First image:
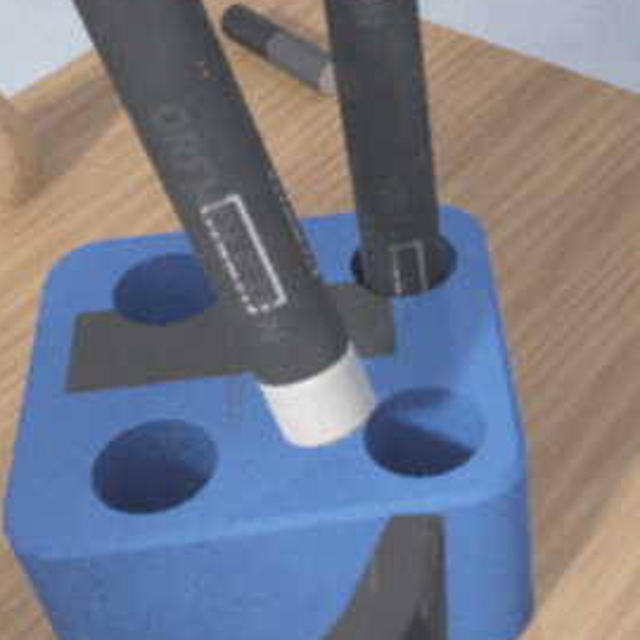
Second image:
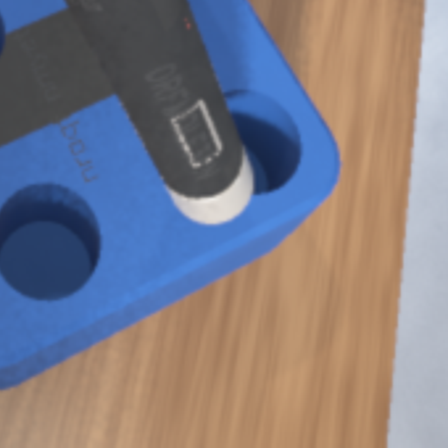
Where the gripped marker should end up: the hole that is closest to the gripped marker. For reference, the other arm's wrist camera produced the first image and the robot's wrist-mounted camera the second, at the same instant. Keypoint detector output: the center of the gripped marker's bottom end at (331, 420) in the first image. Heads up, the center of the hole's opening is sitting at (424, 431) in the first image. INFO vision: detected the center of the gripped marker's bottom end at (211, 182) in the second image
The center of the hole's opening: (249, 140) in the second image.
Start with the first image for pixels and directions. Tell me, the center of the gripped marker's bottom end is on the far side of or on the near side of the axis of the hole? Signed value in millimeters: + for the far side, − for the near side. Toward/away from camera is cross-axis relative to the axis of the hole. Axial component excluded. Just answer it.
-4.6
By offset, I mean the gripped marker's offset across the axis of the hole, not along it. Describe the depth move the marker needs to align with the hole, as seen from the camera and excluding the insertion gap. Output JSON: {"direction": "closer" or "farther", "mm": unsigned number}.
{"direction": "farther", "mm": 4.6}
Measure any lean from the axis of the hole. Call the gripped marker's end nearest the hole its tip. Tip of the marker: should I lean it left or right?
Left.
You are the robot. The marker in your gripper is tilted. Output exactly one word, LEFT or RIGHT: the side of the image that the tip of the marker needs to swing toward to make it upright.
LEFT
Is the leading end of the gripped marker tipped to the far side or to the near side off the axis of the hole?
near side
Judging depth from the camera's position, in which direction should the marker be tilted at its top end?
Toward the camera's position
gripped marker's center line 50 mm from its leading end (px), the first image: (189, 111)
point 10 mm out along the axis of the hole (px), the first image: (418, 387)
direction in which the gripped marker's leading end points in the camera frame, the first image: [0.28, 0.81, 0.51]
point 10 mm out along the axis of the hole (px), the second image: (259, 123)
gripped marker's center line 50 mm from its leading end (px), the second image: (144, 36)
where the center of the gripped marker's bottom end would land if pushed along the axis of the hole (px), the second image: (202, 198)
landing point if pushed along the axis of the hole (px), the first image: (341, 467)
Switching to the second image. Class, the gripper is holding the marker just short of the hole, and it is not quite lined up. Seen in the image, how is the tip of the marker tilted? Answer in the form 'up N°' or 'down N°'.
down 8°
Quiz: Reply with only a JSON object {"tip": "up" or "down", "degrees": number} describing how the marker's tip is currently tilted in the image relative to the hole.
{"tip": "down", "degrees": 8}
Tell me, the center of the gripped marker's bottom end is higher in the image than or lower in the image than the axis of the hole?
lower
